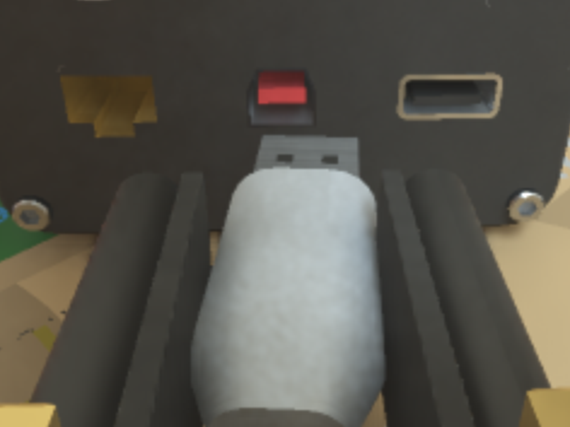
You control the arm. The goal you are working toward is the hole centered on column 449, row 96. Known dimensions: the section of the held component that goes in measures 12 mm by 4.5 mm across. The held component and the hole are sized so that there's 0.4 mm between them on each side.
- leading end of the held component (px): (310, 151)
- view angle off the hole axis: 29 degrees
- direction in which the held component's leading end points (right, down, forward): [0.04, -0.47, 0.88]
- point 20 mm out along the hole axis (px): (489, 173)
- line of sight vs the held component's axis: 30 degrees
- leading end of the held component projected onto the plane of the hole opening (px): (308, 117)
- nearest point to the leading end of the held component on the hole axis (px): (466, 128)
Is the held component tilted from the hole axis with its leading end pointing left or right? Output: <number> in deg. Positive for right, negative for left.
+5
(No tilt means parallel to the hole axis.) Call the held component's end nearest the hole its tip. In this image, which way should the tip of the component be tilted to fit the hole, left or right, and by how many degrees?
Left, 5 degrees
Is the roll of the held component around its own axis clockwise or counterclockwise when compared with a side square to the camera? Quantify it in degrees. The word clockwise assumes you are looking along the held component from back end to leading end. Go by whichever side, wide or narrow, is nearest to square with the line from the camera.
5 degrees counterclockwise
